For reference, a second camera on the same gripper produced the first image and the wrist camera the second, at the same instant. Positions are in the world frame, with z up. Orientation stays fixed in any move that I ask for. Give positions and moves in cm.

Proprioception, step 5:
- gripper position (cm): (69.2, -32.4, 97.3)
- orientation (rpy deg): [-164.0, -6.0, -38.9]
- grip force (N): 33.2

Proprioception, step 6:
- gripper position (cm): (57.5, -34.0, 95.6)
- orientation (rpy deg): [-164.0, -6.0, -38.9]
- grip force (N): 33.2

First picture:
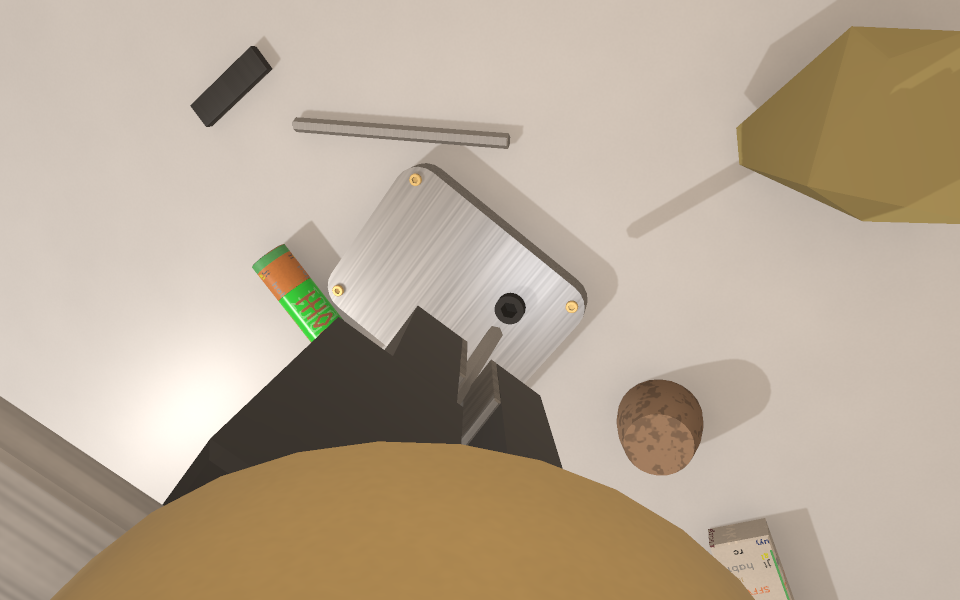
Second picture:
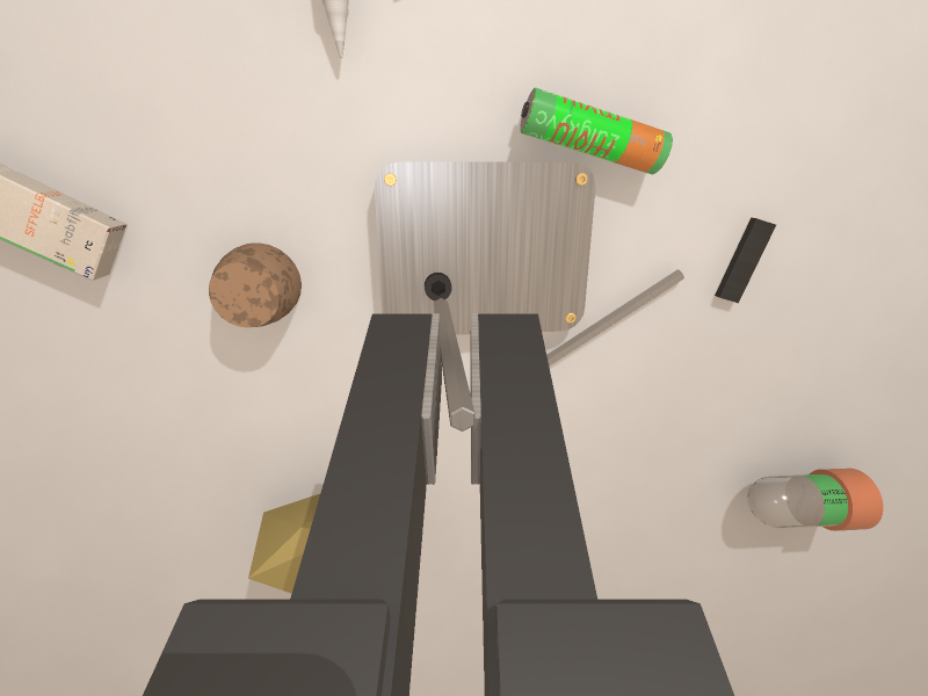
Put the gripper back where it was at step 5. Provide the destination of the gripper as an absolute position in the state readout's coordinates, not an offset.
(69.2, -32.4, 97.3)
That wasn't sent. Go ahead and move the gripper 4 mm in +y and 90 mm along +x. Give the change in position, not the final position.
(9.0, 0.4, 0.0)
